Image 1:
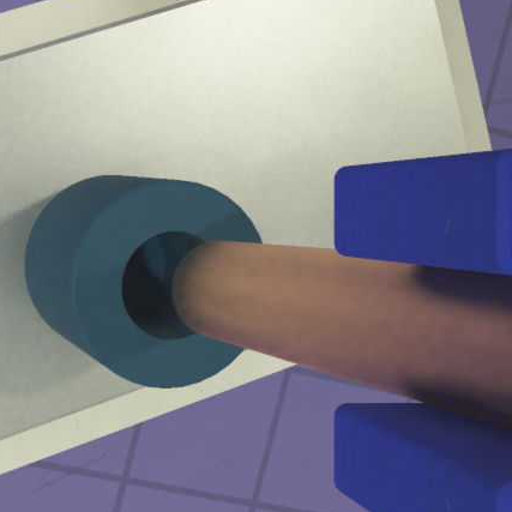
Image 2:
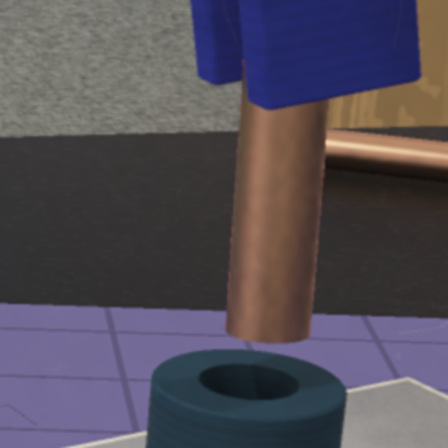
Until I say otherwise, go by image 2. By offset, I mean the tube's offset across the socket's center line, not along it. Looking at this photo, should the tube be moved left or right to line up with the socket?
It should be moved left.
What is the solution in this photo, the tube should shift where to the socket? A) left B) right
A
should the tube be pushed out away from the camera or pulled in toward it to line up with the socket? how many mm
pulled in toward the camera, 1.6 mm
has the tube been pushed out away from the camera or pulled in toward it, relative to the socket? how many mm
pushed out away from the camera, 1.6 mm
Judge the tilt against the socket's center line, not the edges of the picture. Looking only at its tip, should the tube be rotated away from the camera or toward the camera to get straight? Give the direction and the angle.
Away from the camera, 4°
